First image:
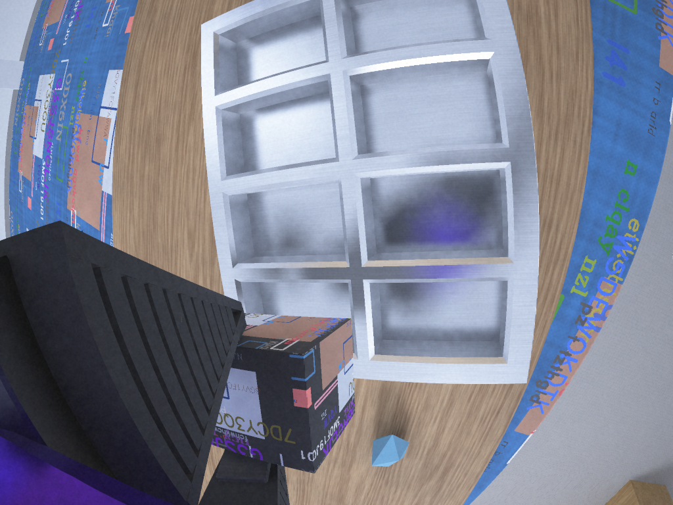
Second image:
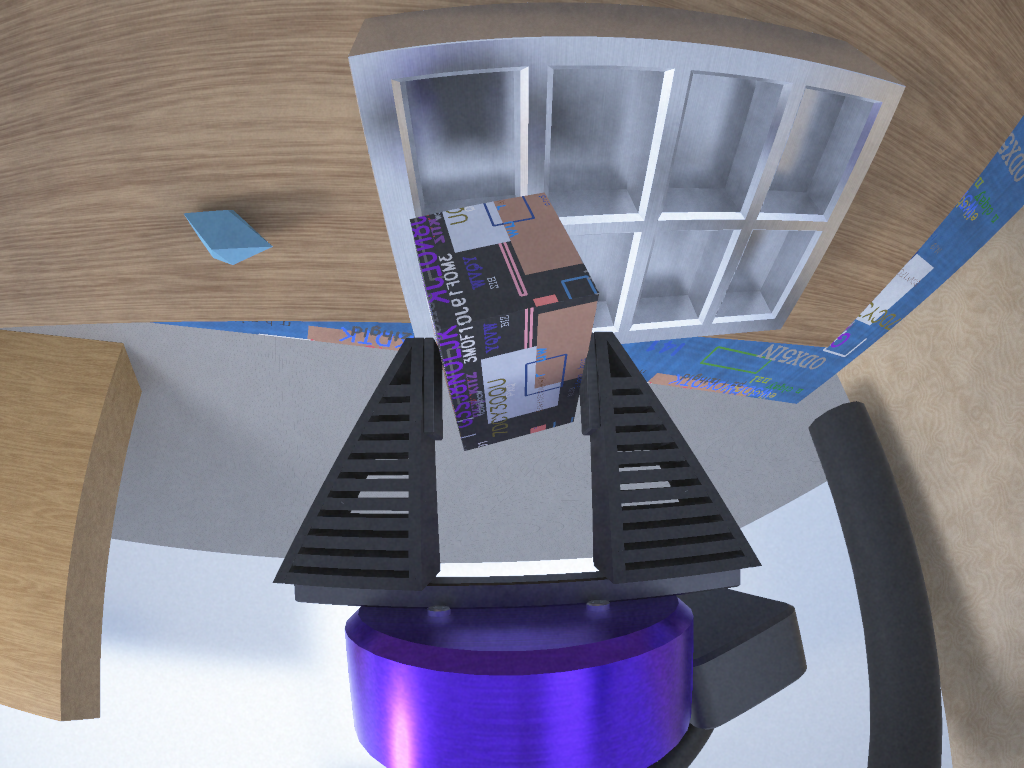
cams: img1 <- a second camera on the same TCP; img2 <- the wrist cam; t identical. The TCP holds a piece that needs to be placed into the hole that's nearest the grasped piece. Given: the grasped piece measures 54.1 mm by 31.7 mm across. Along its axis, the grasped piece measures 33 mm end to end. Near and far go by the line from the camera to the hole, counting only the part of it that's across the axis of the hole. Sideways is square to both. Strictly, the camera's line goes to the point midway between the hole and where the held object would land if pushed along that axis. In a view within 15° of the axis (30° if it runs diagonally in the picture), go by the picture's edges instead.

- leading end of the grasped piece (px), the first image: [276, 360]
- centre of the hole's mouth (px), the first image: [292, 318]
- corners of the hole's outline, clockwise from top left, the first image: [238, 282], [346, 284], [353, 355], [249, 344]
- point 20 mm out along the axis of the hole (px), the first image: [270, 336]
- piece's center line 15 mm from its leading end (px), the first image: [252, 375]
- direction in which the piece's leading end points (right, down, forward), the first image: [0.33, -0.05, 0.94]
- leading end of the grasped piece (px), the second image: [484, 283]
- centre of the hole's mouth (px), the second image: [467, 159]
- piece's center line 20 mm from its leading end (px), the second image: [504, 341]
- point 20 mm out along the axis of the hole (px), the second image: [471, 197]
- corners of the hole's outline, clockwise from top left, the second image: [399, 84], [521, 73], [521, 223], [424, 233]
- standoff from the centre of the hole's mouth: 39.4 mm
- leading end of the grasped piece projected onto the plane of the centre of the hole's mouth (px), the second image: [473, 197]
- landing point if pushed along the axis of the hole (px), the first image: [321, 317]
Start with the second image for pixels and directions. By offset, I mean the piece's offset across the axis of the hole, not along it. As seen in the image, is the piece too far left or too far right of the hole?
Too far right
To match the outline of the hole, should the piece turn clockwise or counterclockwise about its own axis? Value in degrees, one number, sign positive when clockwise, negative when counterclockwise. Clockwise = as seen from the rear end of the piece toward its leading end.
0.0
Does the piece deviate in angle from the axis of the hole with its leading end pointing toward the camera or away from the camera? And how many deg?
1.4° toward
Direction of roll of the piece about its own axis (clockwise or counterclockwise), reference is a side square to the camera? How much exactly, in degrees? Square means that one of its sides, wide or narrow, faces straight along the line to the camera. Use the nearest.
10.0° clockwise
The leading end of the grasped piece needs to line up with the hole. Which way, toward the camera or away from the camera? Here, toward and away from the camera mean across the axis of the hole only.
toward
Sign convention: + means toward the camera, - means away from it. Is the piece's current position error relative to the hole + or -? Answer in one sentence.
The error is -.
